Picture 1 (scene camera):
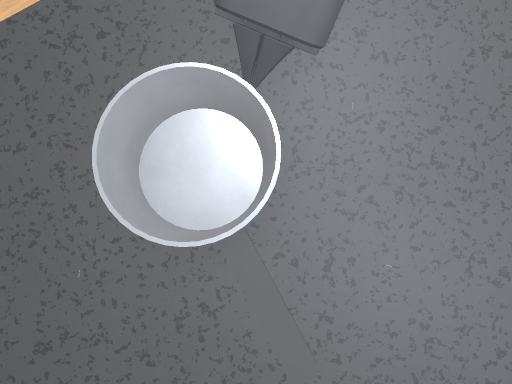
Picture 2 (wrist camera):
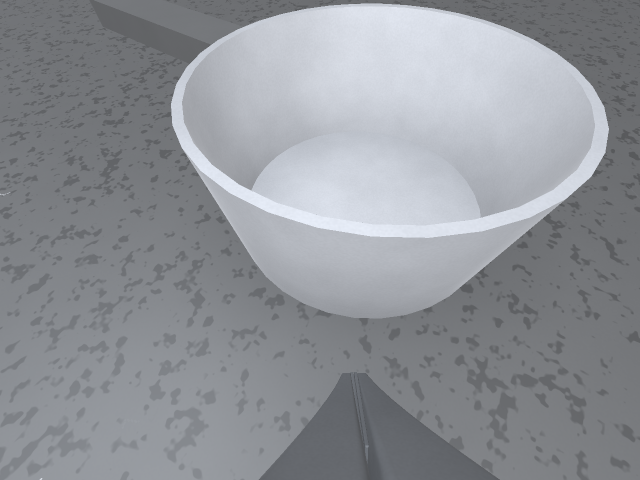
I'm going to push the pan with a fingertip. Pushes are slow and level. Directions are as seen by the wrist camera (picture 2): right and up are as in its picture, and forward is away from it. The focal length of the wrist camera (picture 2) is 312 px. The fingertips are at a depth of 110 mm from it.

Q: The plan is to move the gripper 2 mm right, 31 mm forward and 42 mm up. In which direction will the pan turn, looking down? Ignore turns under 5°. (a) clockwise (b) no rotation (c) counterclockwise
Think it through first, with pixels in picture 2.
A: The push goes from (353, 383) to (351, 258).
In picture 2, it goes mostly up.
The center of mass is at (353, 161). Projected to the push's height, it's at (350, 193).
The push's line passes through the center of mass.
Pushing up, through the center of mass, slides it with almost no turn.
Answer: b
